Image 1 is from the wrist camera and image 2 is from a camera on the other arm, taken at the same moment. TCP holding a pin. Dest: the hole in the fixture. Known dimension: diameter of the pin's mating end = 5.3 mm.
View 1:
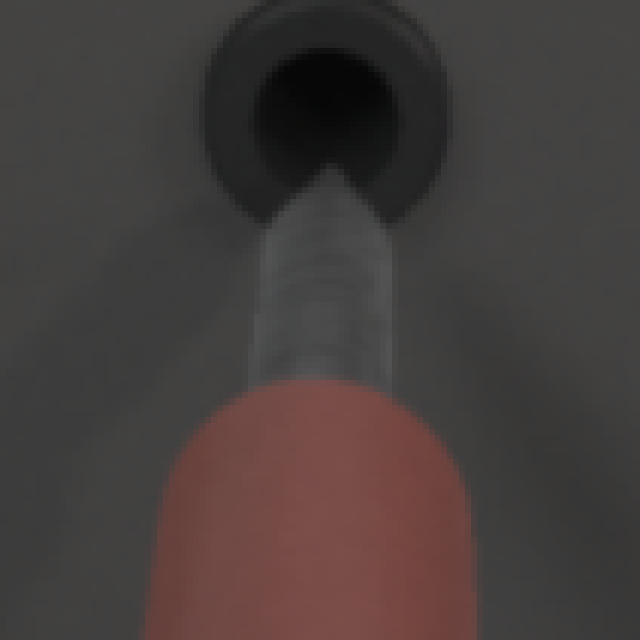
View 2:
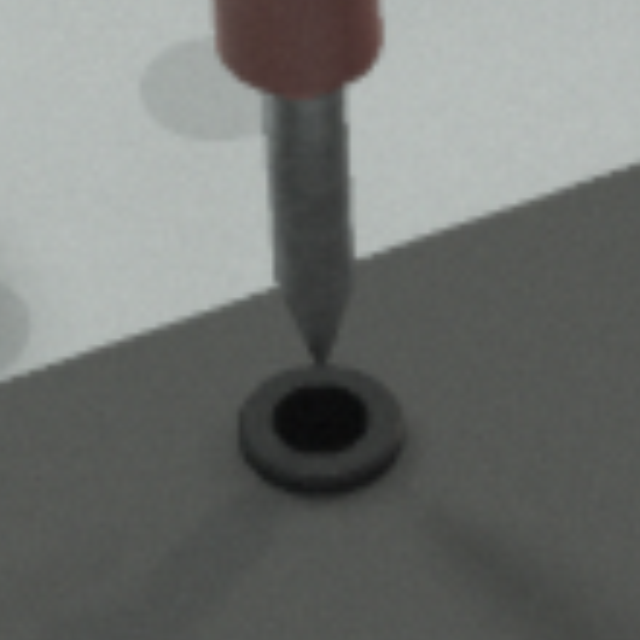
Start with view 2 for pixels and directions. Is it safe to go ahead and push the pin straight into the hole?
Yes. It's lined up and straight, so slide it straight in.
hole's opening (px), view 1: (326, 122)
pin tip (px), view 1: (330, 175)
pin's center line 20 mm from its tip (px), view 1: (320, 417)
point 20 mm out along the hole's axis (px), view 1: (318, 341)
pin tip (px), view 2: (321, 363)
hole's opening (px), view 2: (320, 419)
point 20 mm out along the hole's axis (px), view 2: (306, 194)
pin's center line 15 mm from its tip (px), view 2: (309, 192)
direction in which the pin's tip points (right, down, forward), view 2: [-0.05, 0.60, 0.80]
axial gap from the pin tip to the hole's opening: 5.2 mm
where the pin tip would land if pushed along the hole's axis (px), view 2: (324, 419)
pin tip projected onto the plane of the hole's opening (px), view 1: (331, 124)
